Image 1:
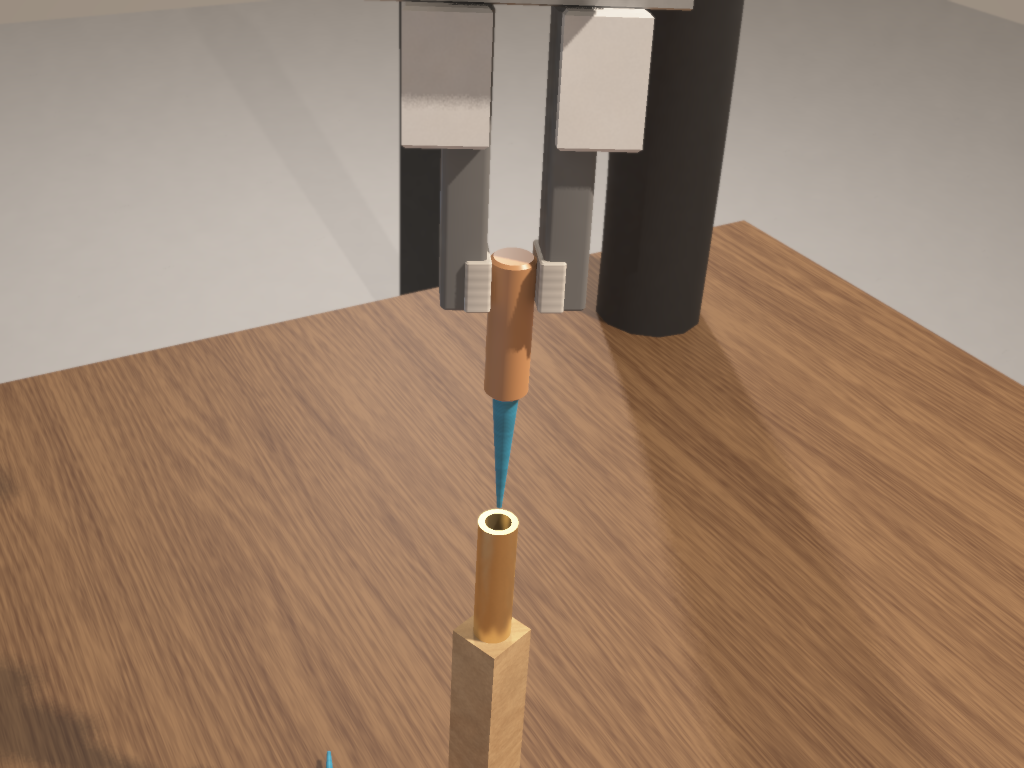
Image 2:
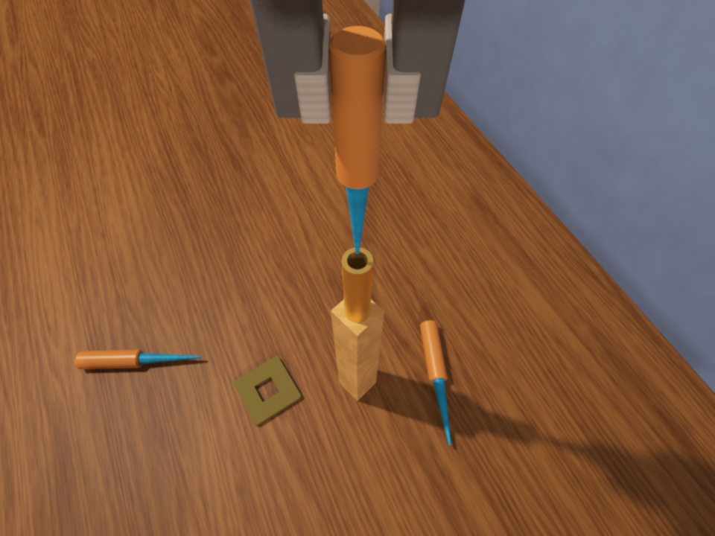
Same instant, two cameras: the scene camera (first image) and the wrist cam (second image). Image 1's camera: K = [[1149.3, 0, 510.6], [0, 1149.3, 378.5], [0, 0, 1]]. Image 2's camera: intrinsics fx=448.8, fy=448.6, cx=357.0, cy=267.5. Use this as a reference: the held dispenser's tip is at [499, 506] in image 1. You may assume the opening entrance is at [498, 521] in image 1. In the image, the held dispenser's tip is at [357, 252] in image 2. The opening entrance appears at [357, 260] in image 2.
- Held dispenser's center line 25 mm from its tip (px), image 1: [502, 444]
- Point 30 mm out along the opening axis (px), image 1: [502, 448]
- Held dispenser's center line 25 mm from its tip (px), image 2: [357, 214]
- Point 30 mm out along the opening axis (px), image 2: [357, 216]
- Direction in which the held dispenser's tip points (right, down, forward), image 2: [0.00, 0.52, 0.85]
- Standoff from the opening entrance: 6 mm
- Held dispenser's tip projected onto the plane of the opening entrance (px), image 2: [357, 260]
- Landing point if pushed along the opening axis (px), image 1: [498, 521]

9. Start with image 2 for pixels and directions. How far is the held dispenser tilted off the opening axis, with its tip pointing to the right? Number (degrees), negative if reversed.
0

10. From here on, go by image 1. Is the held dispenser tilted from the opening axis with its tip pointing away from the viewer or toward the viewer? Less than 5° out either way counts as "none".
none

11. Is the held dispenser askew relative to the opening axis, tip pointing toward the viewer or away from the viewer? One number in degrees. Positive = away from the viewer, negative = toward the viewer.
0
